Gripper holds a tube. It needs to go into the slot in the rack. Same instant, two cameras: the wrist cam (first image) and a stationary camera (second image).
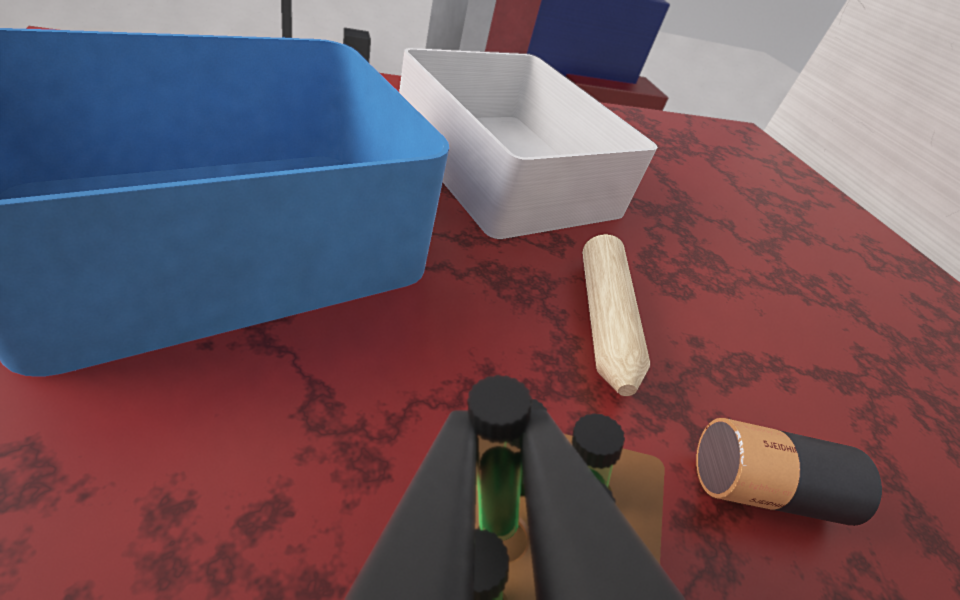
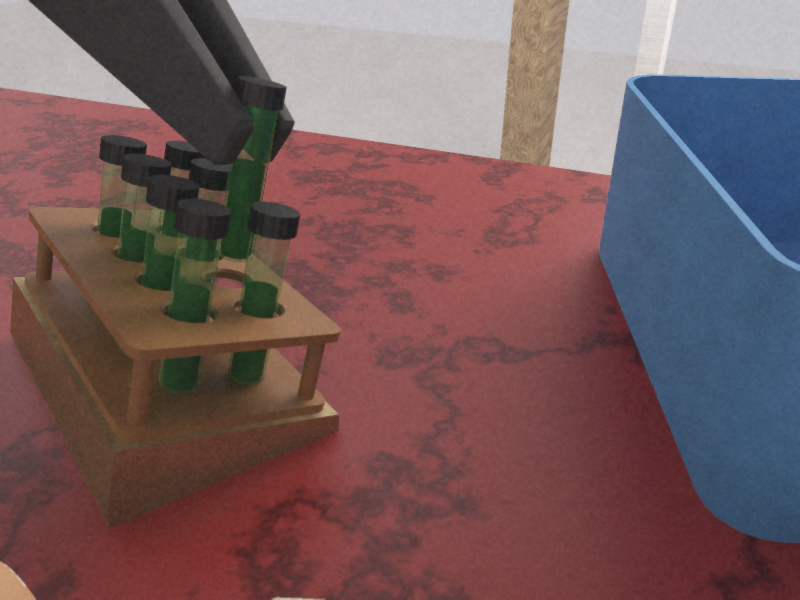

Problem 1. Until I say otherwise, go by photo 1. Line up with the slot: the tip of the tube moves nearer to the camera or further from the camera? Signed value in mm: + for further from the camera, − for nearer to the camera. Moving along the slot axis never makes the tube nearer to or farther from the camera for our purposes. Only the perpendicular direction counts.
-0.2
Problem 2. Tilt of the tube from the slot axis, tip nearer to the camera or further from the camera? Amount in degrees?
0°
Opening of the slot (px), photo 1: (503, 536)
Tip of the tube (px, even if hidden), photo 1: (498, 523)
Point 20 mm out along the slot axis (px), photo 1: (503, 499)
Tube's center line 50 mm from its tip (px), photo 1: (499, 409)
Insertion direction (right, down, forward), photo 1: [0.02, 0.78, 0.62]
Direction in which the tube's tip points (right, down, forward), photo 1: [0.02, 0.78, 0.62]
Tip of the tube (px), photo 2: (234, 256)
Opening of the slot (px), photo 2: (227, 278)
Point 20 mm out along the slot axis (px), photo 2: (237, 217)
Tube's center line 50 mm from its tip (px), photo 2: (260, 94)
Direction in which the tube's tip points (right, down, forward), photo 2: [-0.22, 0.91, 0.35]
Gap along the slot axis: 7.1 mm
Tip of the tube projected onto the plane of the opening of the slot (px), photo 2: (231, 277)
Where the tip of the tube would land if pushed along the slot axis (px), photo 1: (498, 535)
